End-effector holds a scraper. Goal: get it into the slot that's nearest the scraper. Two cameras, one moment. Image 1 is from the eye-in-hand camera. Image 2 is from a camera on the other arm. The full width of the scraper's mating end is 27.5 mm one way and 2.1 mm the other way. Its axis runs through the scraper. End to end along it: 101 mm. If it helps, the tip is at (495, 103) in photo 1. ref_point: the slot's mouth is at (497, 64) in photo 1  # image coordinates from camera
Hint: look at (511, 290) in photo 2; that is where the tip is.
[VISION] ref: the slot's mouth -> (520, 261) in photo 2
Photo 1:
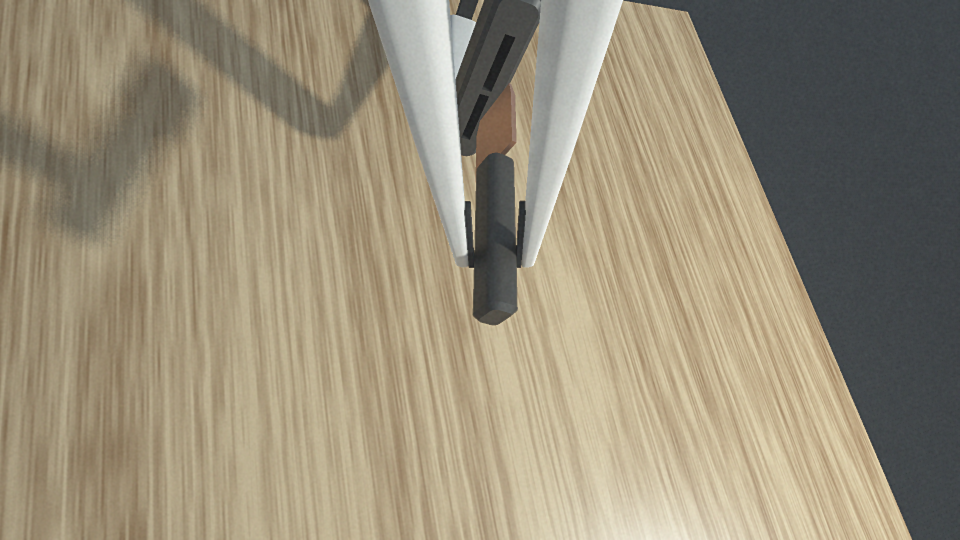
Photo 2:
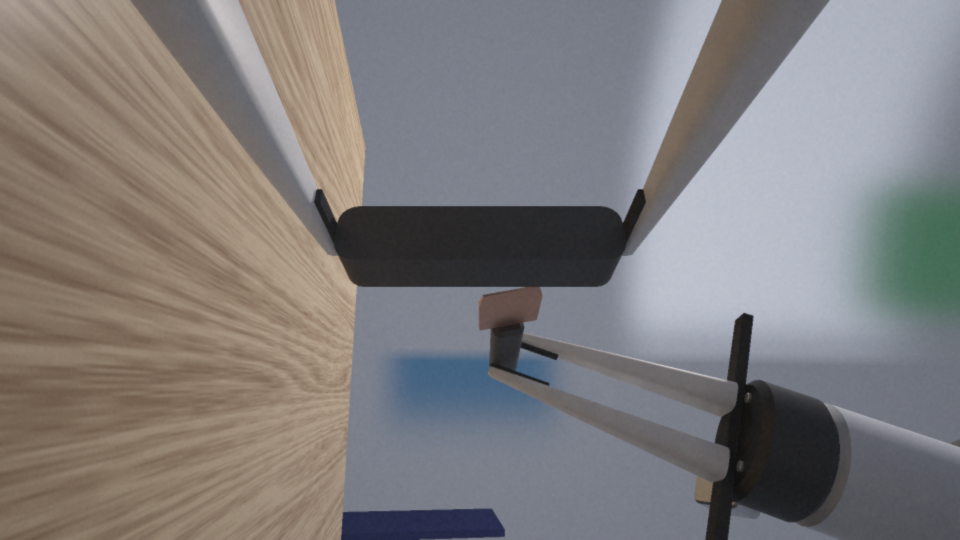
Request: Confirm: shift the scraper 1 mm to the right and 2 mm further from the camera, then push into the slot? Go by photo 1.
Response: No. That move goes the wrong way. Roll the scraper 11 degrees anticlockwise, as seen from its tail end. Shift the scraper 1 mm to the right and 2 mm nearer to the camera. Then push it straight in.
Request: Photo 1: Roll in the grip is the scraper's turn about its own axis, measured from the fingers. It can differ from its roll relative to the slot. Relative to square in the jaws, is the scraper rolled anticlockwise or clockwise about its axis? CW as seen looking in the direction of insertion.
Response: clockwise
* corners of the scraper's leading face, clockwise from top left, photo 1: (509, 83), (511, 84), (482, 121), (480, 121)
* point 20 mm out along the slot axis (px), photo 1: (497, 95)
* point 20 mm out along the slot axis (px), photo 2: (517, 286)
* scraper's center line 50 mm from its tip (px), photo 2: (506, 336)
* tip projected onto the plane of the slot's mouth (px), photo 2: (515, 263)
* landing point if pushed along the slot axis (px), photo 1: (495, 68)
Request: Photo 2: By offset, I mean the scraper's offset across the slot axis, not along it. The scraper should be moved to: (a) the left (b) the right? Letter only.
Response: b
